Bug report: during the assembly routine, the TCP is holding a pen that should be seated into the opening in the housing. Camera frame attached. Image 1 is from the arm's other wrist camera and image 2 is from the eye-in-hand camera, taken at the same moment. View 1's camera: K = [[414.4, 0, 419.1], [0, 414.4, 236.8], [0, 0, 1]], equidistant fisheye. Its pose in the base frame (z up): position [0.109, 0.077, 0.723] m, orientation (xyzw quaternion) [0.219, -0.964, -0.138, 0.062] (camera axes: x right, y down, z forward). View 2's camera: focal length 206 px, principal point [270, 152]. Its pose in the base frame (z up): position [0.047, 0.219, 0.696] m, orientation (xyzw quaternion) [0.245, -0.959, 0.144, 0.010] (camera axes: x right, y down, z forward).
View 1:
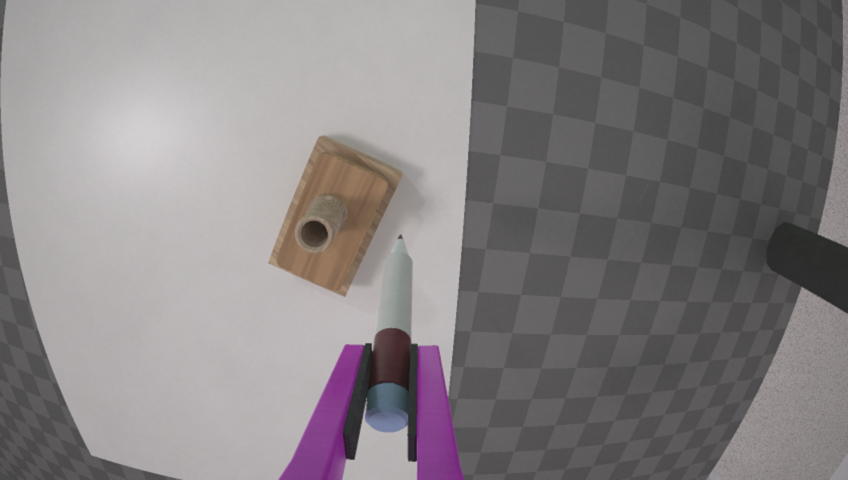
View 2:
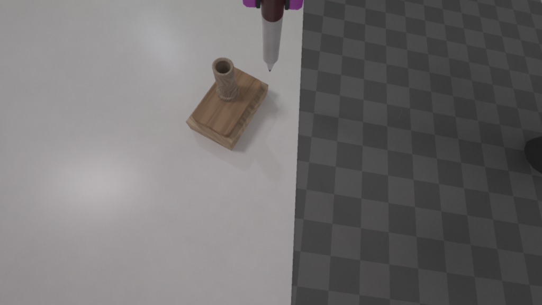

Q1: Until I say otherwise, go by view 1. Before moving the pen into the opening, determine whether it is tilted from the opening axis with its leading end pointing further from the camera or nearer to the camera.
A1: Nearer
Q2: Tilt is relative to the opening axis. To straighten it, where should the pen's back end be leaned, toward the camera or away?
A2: It should be leaned toward the camera.
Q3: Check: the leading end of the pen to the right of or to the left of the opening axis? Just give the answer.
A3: Right
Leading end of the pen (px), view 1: [400, 235]
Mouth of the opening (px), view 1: [313, 234]
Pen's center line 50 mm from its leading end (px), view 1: [394, 313]
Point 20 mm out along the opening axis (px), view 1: [304, 250]
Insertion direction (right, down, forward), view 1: [-0.06, -0.29, 0.95]
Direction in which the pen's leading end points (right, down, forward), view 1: [0.00, -0.49, 0.87]
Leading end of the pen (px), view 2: [269, 71]
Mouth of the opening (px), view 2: [222, 66]
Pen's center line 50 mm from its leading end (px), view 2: [271, 28]
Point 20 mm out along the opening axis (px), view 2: [218, 46]
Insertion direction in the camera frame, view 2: [-0.09, 0.27, 0.96]
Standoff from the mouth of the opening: 0 mm
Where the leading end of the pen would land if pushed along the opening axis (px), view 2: [269, 71]
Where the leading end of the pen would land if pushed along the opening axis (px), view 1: [400, 235]
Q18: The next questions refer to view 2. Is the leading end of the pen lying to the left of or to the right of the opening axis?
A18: Right
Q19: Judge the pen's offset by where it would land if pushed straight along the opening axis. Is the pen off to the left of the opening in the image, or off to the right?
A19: It's off to the right.
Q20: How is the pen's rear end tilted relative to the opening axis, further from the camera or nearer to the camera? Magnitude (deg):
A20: Nearer, 12°
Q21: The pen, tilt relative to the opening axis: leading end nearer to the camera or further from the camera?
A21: Further
